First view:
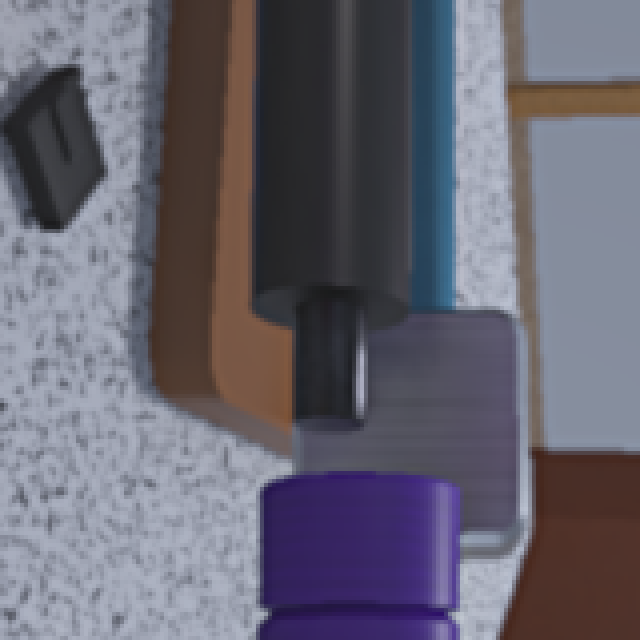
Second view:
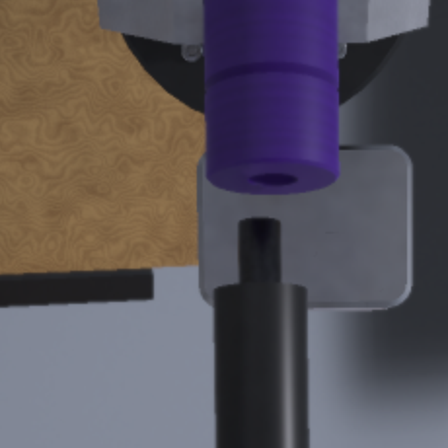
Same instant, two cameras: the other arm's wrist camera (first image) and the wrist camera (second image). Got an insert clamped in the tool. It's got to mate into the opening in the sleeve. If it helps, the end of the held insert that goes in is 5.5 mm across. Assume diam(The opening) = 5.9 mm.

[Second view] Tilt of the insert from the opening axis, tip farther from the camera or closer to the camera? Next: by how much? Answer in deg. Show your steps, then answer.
If it were straight, the insert would be seen about 78° from end-on
It's seen about 77° from end-on
Its rear end leans 78 - 77 = 1° closer to the camera, so its tip points farther from the camera
Answer: 1 degree farther

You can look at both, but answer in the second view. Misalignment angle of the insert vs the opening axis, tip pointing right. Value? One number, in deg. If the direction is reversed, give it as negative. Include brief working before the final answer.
Tip at [259, 222]
20 mm back along its center line: [261, 381]
If it were straight, that would be at [261, 381]
The difference has a component of 0.1 px right
At about 7.92 px/mm, that's 0.1 / 7.92 = 0.0 mm
Its rear end leans asin(0.0 / 20) = 0° that way
Answer: 0

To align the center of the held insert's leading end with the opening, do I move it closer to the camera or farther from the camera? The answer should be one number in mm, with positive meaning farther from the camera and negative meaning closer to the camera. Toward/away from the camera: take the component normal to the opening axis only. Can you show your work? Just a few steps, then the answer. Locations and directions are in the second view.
Tip at [259, 222], opening at [272, 180]
Gap along the axis ≈ 3.4 mm
Pushed straight in, it lands at [258, 195]
Its miss has a component of 14.9 px farther from the camera
Scale that way ≈ 2.03 px/mm
Offset = 14.9 / 2.03 = 7.3 mm
Answer: -7.3
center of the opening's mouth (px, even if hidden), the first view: [360, 486]
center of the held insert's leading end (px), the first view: [329, 425]
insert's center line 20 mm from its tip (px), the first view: [332, 160]
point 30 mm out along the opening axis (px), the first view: [362, 111]
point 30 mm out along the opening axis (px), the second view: [276, 435]
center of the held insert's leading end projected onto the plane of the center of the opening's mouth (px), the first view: [328, 471]
